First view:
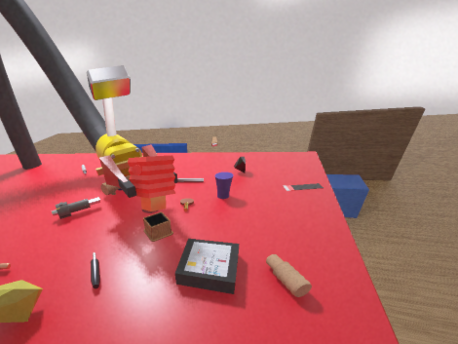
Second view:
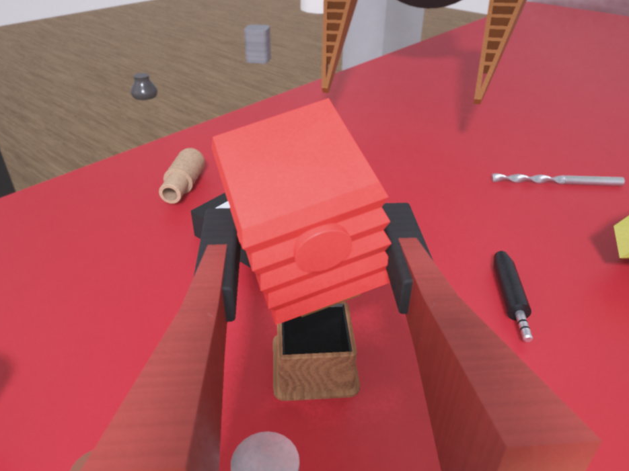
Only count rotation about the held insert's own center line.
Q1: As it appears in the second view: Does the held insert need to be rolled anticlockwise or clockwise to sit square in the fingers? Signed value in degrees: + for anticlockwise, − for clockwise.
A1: -15

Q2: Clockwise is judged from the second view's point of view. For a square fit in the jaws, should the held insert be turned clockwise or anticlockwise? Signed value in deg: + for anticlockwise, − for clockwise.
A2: -15

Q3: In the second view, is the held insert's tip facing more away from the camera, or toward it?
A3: Away
